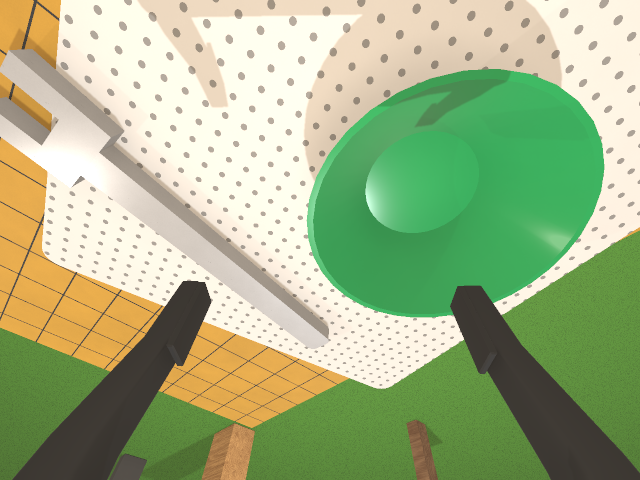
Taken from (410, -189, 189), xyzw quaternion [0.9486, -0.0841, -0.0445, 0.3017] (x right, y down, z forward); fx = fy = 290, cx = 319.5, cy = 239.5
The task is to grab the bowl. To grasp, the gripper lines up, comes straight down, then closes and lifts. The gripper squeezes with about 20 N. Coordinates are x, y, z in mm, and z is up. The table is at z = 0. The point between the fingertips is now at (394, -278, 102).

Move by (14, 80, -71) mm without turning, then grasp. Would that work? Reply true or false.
false

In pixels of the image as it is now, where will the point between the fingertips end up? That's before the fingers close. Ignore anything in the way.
(331, 57)

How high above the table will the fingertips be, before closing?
31 mm
